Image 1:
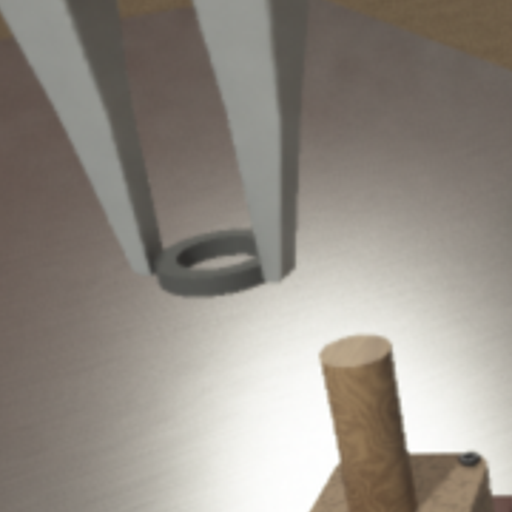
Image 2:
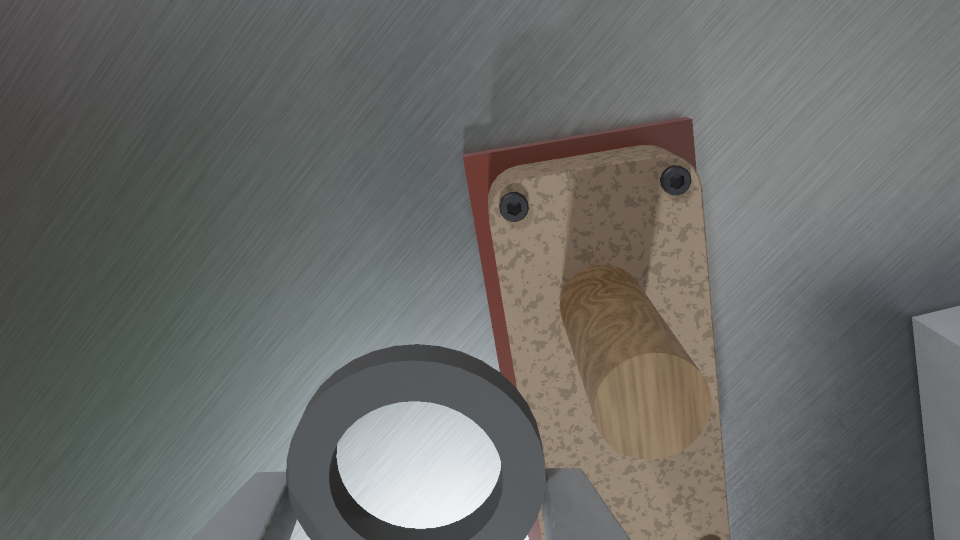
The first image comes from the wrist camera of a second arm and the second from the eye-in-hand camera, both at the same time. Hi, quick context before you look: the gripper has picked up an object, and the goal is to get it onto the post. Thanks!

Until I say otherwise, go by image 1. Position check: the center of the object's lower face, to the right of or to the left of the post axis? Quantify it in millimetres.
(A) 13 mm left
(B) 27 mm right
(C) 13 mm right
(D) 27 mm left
D
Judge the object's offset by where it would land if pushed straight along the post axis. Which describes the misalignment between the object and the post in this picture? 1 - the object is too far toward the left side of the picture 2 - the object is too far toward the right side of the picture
1
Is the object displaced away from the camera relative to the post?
Yes
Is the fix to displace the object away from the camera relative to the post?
No
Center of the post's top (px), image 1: (355, 350)
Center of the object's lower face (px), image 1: (224, 271)
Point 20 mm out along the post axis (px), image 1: (342, 276)
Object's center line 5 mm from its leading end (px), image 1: (220, 253)
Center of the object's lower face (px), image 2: (419, 457)
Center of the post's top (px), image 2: (652, 407)
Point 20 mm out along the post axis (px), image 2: (688, 479)
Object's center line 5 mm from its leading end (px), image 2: (416, 479)
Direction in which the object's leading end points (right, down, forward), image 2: [-0.01, -0.29, 0.96]
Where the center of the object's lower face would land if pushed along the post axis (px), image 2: (428, 393)
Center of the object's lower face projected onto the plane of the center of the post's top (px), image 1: (238, 337)
